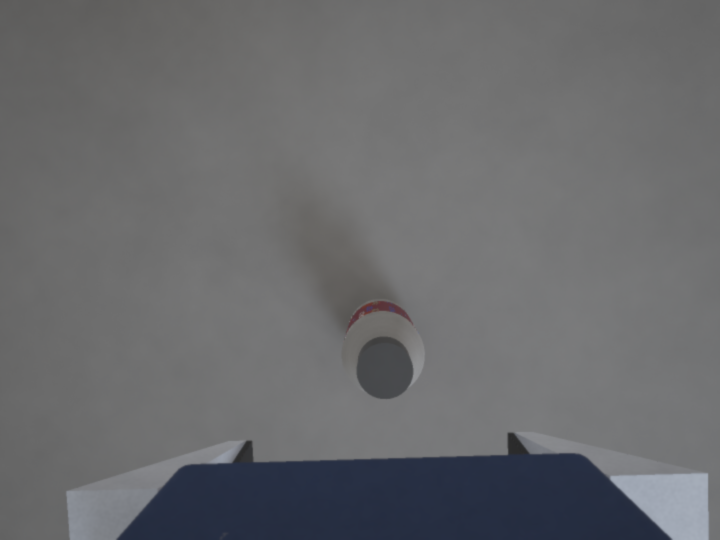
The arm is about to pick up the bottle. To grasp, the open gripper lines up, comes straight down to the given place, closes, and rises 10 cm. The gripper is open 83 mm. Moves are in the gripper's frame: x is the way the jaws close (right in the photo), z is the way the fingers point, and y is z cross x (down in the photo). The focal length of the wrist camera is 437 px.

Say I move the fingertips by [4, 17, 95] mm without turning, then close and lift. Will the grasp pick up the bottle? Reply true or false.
false
